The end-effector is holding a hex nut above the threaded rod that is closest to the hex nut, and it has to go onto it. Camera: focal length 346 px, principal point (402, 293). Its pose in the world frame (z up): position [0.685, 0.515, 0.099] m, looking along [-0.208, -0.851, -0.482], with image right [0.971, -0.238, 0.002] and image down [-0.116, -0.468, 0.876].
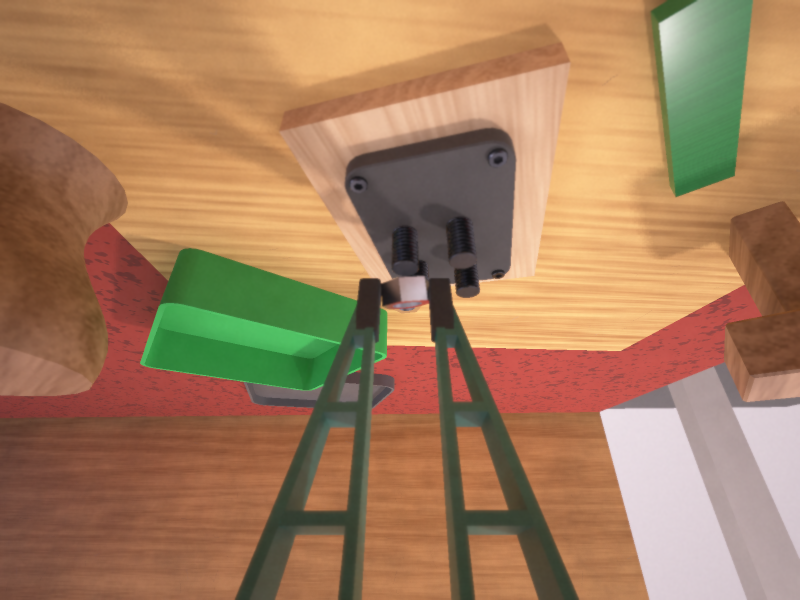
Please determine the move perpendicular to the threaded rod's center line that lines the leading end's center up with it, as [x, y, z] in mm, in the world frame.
[1.1, 3.5, 0.0]
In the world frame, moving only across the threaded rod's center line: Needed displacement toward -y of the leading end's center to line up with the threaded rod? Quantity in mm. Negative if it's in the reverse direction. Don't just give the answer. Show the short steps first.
Move to the right ≈ 0.2 mm, along [0.97, -0.23, 0.00]
Move further from the camera ≈ -3.7 mm, along [-0.23, -0.97, 0.00]
y: 0.2 × -0.23 + -3.7 × -0.97 = 3.5 mm
Final answer: -3.5
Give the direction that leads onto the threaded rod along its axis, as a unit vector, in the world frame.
[0.00, 0.00, -1.00]
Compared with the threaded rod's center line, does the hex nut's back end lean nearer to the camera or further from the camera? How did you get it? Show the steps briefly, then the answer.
If it were straight, the hex nut would be seen about 59° from end-on
It's seen about 77° from end-on
Its back end leans 77 - 59 = 18° further from the camera, so its leading end points nearer to the camera
Final answer: Further
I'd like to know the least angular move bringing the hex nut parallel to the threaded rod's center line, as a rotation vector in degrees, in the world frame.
[-19, -2, 0]
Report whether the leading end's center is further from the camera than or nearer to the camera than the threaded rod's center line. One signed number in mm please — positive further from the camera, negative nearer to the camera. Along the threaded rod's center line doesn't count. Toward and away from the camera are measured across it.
+3.7
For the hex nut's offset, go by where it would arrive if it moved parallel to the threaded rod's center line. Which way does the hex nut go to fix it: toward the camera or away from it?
Toward the camera, 3.7 mm.
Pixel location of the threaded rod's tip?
(405, 269)
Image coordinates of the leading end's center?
(404, 281)
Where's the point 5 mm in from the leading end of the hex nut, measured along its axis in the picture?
(406, 295)
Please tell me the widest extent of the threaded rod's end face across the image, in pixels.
27
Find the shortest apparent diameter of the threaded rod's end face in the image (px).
14
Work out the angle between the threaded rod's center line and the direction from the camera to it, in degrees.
57
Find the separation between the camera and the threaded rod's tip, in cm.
12.4 cm
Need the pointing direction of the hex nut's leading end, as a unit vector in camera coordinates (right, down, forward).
[-0.12, -0.98, 0.19]
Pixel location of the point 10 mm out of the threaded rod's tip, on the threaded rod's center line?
(405, 293)
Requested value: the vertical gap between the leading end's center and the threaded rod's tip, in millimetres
3.0
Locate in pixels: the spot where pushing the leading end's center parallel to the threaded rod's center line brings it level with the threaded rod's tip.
(404, 274)
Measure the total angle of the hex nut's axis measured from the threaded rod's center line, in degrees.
19
